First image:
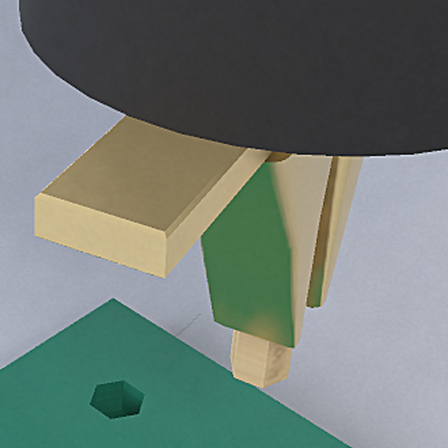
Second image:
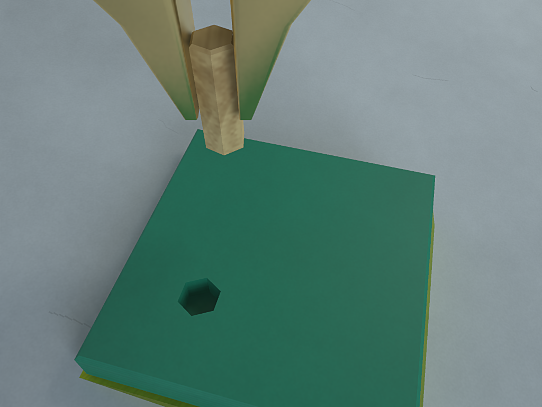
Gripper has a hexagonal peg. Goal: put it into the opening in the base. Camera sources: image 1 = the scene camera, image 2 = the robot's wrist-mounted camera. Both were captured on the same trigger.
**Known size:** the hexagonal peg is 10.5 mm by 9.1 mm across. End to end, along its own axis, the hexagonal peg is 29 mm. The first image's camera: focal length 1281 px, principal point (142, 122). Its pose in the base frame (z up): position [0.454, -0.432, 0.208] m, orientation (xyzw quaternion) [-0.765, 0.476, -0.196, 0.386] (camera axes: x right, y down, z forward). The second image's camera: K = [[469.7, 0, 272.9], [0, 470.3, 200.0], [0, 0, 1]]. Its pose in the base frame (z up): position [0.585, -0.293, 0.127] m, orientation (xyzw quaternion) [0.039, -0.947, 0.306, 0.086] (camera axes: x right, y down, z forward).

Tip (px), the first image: (258, 370)
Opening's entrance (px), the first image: (117, 399)
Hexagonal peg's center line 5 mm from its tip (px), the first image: (261, 347)
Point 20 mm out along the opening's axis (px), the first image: (122, 317)
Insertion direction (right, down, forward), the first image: [-0.06, 0.86, 0.51]
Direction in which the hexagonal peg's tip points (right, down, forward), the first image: [-0.06, 0.87, 0.49]
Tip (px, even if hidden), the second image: (225, 141)
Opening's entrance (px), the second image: (199, 296)
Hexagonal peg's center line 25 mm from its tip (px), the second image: (214, 55)
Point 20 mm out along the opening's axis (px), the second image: (188, 254)
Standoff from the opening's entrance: 25.8 mm
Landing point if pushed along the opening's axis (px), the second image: (231, 205)
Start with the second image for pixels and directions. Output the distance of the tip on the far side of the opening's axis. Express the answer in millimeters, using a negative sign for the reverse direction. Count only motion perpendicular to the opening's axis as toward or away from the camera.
27.1
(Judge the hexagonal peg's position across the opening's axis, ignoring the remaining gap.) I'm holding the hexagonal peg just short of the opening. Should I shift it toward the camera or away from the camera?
I should shift it toward the camera.
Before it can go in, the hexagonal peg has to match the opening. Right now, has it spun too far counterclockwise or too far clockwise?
counterclockwise
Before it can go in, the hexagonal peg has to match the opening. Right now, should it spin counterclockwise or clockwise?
clockwise
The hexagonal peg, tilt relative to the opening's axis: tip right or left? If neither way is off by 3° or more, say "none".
none
